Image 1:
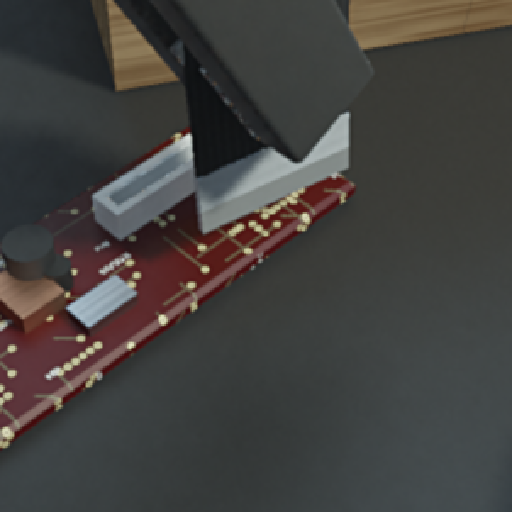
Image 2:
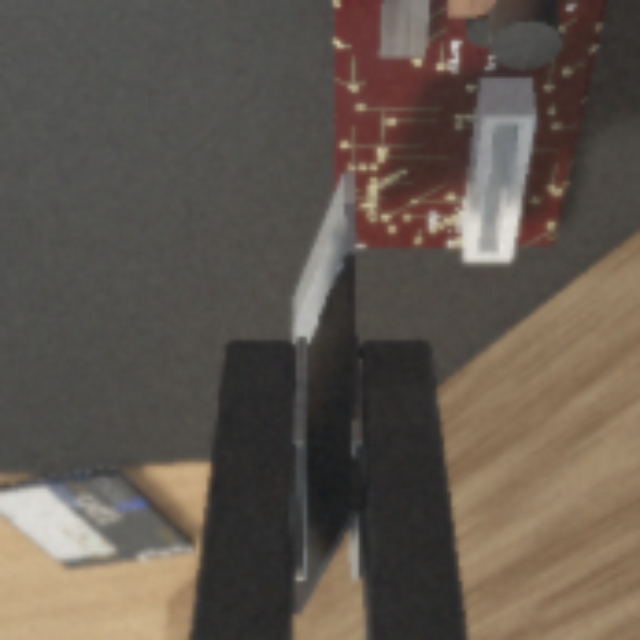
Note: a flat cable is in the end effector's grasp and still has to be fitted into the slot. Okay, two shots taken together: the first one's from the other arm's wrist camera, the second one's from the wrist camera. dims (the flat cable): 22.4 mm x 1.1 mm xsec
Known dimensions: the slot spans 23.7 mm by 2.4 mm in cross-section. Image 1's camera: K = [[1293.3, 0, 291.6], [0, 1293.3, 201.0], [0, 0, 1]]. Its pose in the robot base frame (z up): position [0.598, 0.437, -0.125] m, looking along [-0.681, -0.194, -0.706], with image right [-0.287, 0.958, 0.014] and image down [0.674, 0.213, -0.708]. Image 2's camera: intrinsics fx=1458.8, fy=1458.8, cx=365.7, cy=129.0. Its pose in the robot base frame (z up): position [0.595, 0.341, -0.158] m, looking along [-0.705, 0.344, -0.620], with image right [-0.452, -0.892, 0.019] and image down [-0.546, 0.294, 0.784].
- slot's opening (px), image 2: (498,193)
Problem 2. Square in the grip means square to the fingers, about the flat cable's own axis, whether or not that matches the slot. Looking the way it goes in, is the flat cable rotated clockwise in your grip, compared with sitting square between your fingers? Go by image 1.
Yes
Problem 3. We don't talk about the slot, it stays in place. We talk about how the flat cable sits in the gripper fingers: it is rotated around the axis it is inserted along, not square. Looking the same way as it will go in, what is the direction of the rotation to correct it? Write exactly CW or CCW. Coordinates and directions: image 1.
CCW
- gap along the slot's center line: 5.1 mm
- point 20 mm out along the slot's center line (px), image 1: (170,47)
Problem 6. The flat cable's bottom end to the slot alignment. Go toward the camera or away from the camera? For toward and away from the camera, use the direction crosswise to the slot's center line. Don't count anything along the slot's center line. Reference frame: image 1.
away
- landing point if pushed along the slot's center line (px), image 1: (275,224)
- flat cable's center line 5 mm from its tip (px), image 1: (274,171)
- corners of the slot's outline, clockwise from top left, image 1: (107,195), (231,116), (243,124), (118,204)
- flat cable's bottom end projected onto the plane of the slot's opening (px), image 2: (323,198)
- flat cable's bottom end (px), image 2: (323,237)
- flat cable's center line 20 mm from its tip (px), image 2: (324,401)
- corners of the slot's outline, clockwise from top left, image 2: (496,125), (520,125), (499,253), (478,253)
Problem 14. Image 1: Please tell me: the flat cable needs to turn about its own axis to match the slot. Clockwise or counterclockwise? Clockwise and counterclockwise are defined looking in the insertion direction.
counterclockwise
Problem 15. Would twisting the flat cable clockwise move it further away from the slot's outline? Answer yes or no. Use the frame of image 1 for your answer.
Yes
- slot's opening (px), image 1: (177,158)
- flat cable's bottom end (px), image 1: (275,197)
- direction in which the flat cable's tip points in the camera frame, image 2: [-0.02, -0.76, 0.65]
